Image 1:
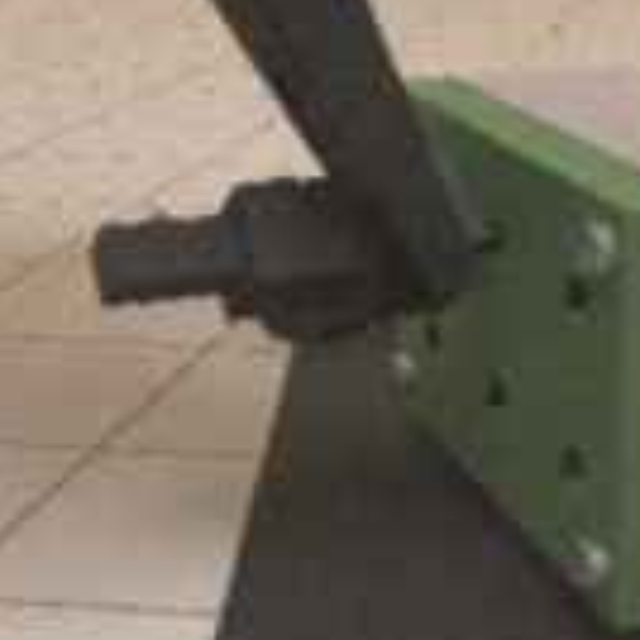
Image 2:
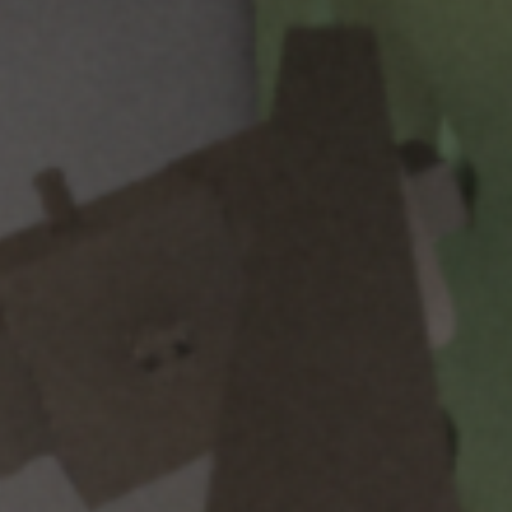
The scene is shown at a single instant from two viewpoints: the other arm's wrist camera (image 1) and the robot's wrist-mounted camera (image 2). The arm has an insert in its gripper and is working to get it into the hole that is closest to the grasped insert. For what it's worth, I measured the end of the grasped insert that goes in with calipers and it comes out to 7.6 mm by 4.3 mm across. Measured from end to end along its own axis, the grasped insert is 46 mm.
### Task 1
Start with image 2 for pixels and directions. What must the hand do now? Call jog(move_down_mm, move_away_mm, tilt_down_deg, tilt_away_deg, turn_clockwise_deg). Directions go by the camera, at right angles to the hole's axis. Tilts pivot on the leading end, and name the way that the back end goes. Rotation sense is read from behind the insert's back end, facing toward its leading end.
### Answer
jog(-0.2, 1.6, -5, -4, 32)
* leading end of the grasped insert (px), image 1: (480, 231)
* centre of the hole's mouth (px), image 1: (495, 242)
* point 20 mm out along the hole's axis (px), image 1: (336, 254)
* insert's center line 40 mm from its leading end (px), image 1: (156, 261)
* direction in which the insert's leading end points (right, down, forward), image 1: [0.87, -0.19, 0.46]
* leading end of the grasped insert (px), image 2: (447, 187)
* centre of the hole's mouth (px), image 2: (457, 181)
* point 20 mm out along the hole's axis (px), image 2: (199, 271)
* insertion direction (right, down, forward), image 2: [0.89, -0.29, 0.35]
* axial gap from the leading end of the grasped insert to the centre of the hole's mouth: 1.5 mm
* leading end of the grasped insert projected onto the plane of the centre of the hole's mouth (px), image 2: (466, 180)
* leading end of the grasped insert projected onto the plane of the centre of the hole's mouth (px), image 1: (492, 231)
